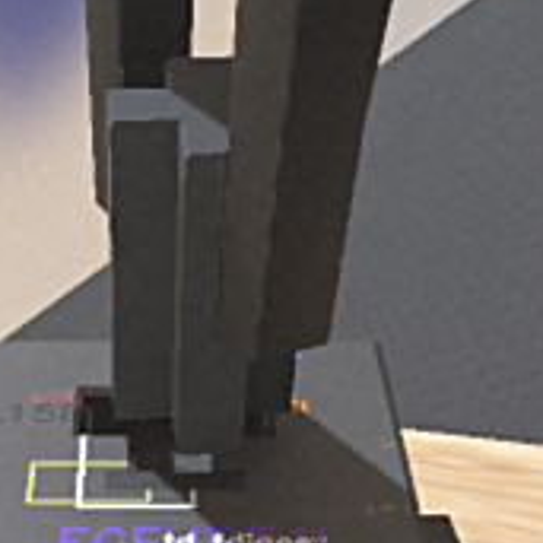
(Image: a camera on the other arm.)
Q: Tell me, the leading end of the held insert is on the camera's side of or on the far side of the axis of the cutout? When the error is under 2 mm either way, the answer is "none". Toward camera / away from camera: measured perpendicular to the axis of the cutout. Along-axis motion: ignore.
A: none
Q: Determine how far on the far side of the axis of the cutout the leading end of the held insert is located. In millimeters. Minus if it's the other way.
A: -0.9
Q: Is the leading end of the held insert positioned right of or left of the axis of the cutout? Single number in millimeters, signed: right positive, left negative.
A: +3.2
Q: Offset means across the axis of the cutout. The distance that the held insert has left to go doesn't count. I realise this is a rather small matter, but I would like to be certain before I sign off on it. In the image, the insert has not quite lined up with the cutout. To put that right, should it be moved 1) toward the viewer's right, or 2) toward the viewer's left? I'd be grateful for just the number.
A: 2
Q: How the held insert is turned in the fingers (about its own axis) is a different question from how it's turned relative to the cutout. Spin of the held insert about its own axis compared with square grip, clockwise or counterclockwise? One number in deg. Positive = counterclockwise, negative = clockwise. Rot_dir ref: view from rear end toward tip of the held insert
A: -21
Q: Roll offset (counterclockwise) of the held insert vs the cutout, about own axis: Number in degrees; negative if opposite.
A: +5
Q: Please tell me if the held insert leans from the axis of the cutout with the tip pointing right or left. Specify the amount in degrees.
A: Left, 1°
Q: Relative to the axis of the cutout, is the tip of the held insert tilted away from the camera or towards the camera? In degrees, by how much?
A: Away, 6°
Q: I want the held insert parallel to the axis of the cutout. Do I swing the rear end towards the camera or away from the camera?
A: Away
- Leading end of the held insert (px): (200, 398)
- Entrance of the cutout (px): (173, 410)
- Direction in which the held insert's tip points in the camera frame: [-0.02, 0.72, 0.70]
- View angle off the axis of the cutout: 55°
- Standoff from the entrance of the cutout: 2.4 mm
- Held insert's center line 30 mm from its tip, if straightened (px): (204, 166)
